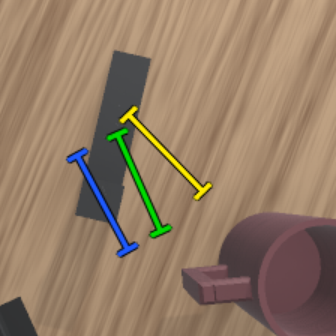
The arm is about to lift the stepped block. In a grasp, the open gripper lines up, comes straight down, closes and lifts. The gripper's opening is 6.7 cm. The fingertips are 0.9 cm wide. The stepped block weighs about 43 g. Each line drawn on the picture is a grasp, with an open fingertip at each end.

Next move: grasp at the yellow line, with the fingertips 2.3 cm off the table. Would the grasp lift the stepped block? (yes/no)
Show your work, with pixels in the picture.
Open fingertips: (128, 114) and (202, 191)
Way in: clear.
Between the pads: nothing. They close 1.2 cm short of it.
Answer: no
